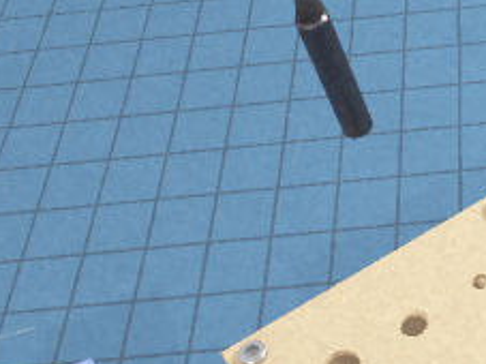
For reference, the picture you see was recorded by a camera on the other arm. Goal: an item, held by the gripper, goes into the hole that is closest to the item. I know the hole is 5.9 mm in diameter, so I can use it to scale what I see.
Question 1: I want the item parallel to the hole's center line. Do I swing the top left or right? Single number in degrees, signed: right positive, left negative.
5
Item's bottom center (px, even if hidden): [358, 128]
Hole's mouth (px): [412, 323]
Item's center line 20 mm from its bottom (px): [326, 51]
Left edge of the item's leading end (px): [346, 132]
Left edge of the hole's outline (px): [399, 327]
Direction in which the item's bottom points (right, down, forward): [0.18, 0.68, 0.71]
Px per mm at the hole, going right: 4.7
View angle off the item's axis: 45°
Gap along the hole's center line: 0.0621 m
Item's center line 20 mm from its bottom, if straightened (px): [336, 48]
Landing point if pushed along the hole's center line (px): [412, 323]
